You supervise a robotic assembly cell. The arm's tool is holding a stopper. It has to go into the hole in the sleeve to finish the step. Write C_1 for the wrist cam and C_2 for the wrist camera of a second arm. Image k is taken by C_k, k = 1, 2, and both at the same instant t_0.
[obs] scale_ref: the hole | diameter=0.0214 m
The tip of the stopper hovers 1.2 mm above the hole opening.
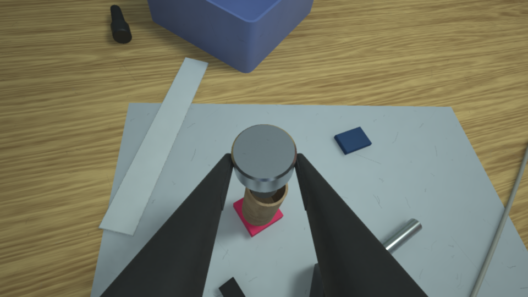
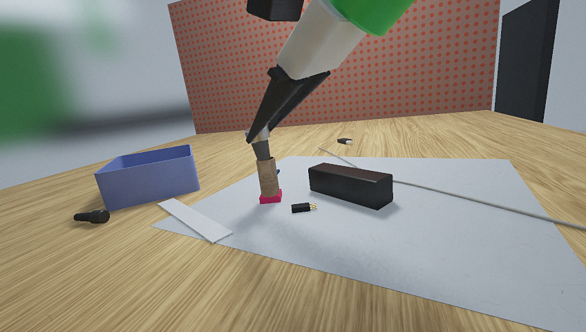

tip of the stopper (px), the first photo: (264, 184)
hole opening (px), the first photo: (267, 185)
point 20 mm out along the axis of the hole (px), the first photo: (272, 171)
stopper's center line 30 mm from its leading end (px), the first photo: (264, 160)
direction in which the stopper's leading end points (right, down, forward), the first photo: [0.00, 0.50, 0.87]
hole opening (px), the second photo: (265, 158)
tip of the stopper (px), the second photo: (263, 158)
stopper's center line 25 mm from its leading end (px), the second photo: (258, 139)
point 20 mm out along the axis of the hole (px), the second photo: (262, 143)
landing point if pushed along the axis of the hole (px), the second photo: (264, 159)
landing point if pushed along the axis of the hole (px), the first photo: (263, 185)

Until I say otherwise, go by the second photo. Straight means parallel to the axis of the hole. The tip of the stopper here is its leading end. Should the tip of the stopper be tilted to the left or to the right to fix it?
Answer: The tip should be tilted to the left.

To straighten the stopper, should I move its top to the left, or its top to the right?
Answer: Top to the right
